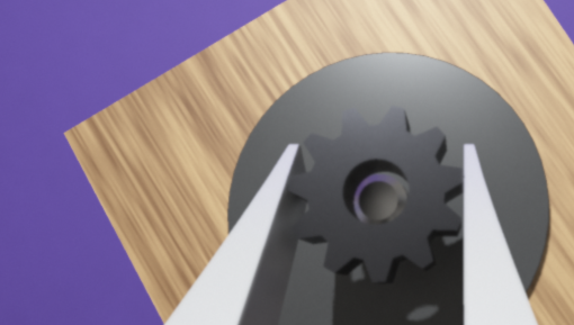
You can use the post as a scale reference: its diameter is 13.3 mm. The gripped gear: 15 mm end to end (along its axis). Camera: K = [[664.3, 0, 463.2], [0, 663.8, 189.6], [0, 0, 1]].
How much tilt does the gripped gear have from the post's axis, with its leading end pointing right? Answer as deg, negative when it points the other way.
-3
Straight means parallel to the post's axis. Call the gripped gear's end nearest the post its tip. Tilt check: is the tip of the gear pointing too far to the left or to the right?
left
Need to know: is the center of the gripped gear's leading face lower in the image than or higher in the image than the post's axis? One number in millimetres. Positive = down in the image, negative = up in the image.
0.7
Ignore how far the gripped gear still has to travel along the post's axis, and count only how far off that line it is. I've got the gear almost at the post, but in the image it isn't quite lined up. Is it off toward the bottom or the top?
bottom
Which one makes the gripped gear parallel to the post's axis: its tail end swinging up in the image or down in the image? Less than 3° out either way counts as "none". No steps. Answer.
none
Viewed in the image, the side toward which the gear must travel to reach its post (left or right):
Left
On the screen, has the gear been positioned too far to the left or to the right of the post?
It has been positioned too far to the right.
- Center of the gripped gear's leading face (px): (384, 201)
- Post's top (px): (378, 200)
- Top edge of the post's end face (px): (378, 180)
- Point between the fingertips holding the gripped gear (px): (384, 166)
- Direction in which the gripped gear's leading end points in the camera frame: [0.00, 0.16, 0.99]
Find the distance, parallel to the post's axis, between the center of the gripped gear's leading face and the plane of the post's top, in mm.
Hard to tell when looking along the axis: roughly 0 to 10 mm. A side view would settle it.
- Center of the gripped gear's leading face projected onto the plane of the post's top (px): (386, 203)
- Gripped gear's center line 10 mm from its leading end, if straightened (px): (376, 195)
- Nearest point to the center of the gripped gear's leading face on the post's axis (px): (375, 198)
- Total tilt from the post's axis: 3°
